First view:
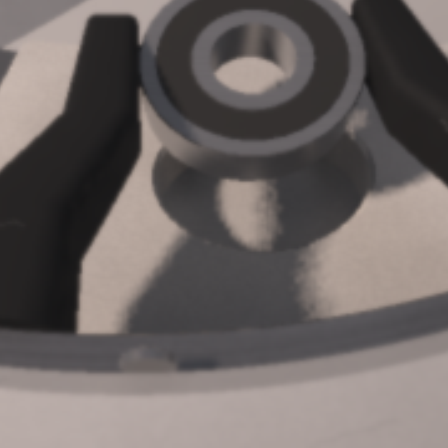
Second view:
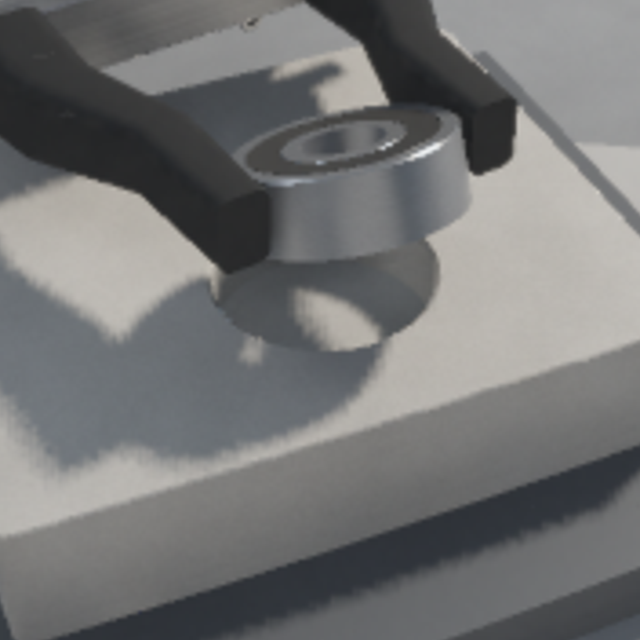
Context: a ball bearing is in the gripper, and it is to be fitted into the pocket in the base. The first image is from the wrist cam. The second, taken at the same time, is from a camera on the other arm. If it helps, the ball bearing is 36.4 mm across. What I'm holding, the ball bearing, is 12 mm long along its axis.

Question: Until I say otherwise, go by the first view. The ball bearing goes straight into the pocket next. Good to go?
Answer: No. Swing the ball bearing's rear end 3° left and 21° away from the camera, pivoting on its bottom. Shift the ball bearing 3 mm right and 7 mm toward the camera. Then guide it straight in.
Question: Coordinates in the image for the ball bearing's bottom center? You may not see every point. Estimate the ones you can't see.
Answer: (249, 89)
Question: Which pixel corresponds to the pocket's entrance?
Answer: (264, 171)
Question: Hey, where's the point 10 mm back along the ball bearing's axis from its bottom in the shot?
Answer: (252, 64)
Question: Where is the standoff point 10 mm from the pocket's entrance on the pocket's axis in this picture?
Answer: (266, 135)
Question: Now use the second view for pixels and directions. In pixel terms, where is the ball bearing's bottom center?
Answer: (357, 215)
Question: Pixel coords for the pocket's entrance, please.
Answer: (323, 271)
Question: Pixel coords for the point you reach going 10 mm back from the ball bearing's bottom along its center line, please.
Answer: (345, 155)
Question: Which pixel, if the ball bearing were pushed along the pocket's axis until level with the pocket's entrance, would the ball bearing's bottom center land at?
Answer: (357, 291)
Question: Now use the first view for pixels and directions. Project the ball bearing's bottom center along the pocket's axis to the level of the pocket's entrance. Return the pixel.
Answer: (247, 145)
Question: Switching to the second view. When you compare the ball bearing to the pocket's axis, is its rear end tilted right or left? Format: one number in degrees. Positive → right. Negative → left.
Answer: -11
